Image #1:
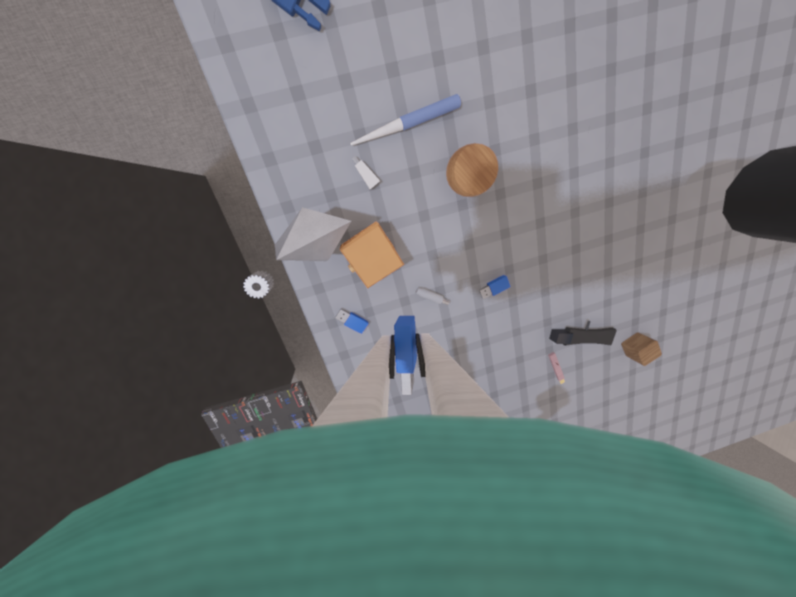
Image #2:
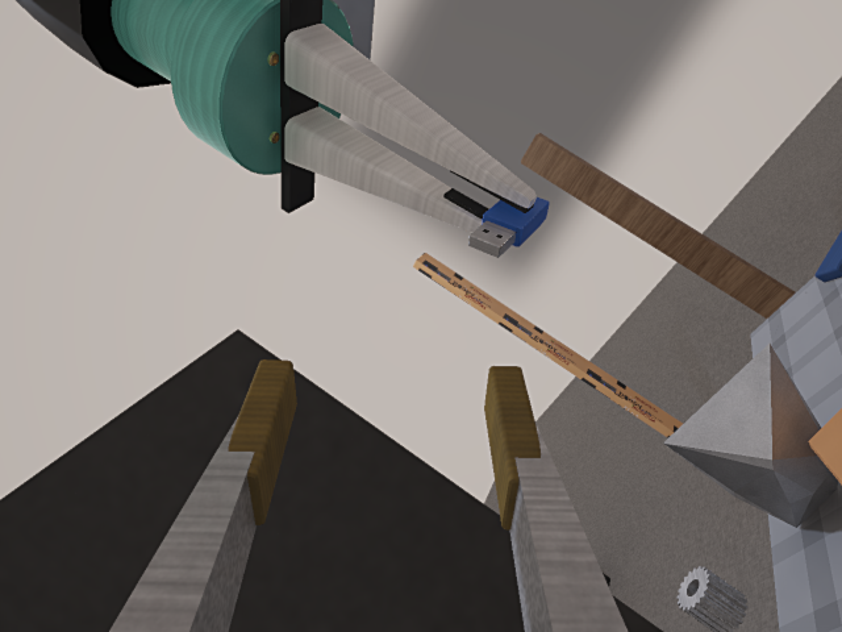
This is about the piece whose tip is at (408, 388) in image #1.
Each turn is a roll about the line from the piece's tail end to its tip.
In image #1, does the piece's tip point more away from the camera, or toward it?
away
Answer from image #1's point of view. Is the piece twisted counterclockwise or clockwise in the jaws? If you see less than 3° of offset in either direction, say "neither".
clockwise
